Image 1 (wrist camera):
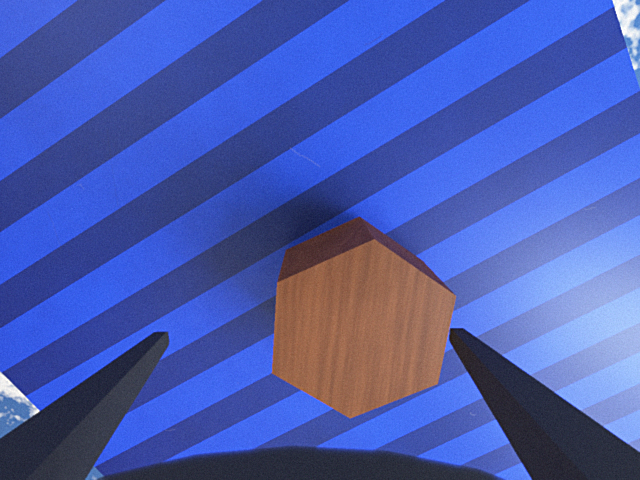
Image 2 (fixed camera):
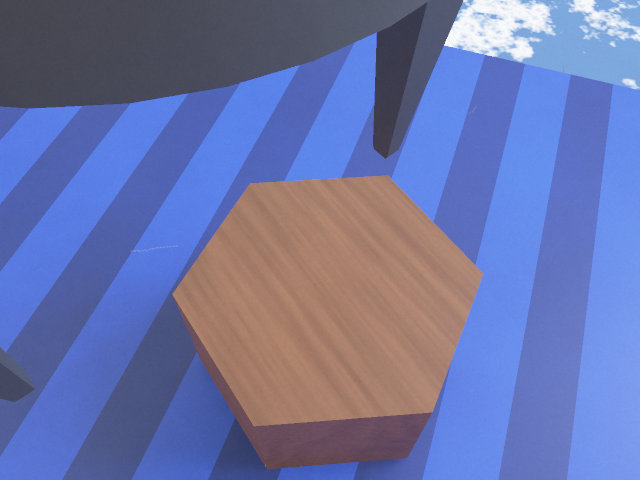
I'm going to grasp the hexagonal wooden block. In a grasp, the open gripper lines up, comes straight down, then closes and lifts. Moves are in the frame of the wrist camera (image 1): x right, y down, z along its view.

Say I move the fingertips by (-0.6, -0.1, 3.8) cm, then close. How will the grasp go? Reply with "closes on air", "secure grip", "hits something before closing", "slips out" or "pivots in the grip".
hits something before closing

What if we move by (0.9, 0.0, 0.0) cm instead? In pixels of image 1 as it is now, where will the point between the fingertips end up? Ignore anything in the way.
(338, 335)

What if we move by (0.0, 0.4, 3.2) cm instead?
(311, 324)
